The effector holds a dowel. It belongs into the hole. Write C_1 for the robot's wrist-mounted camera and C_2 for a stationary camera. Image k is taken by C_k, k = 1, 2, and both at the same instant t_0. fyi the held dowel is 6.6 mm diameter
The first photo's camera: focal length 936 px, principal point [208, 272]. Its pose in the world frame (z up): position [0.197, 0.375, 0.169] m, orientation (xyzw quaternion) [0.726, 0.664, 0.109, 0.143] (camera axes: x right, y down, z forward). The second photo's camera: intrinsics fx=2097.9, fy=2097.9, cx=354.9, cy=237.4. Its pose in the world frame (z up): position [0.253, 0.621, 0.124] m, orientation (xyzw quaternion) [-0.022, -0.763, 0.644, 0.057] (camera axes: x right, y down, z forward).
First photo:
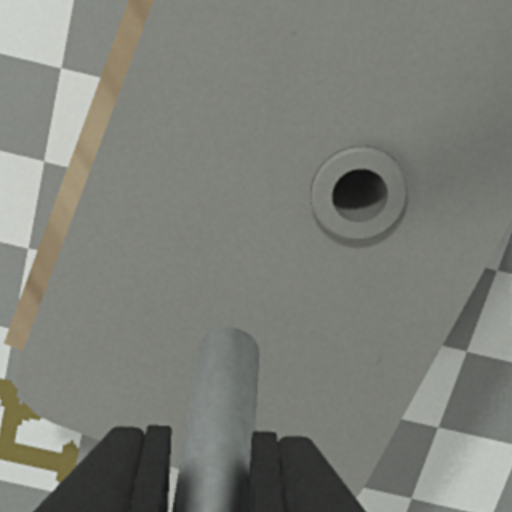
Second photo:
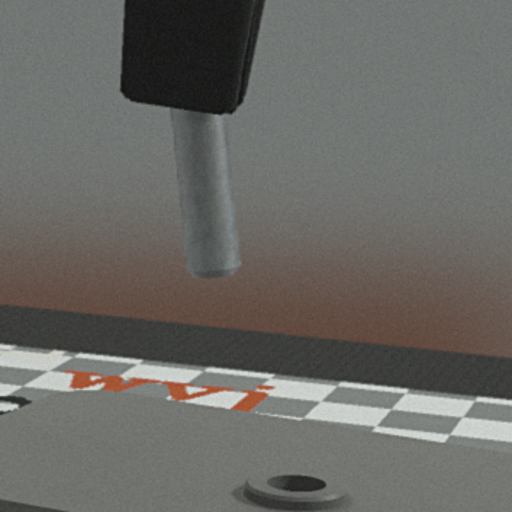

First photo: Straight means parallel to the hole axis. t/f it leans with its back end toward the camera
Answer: false

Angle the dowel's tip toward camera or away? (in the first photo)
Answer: away

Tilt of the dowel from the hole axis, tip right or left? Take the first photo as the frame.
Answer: right

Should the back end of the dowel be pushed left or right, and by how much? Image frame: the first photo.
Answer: Right, 5°

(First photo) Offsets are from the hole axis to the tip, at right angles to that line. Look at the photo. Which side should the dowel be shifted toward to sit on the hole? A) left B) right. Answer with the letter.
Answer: B

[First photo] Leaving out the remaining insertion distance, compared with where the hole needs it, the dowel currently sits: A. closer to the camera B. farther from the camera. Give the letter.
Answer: B

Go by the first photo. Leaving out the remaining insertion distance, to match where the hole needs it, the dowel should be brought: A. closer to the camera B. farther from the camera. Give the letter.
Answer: A
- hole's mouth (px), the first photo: [359, 195]
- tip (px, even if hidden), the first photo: [229, 348]
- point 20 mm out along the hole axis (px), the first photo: [382, 248]
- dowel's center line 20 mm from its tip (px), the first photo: [215, 471]
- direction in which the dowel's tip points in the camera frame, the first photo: [0.08, -0.49, 0.87]
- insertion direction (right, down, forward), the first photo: [0.03, -0.35, 0.94]
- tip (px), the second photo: [214, 275]
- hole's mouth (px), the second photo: [296, 483]
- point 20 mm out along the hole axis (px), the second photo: [306, 314]
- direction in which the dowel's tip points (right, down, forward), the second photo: [0.09, 0.99, 0.11]
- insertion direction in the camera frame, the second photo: [-0.06, 0.98, 0.16]
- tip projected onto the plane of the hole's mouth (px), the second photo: [206, 442]
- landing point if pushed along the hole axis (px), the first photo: [231, 279]

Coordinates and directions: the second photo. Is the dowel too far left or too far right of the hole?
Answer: left

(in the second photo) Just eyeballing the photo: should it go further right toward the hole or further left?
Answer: It should go further right.
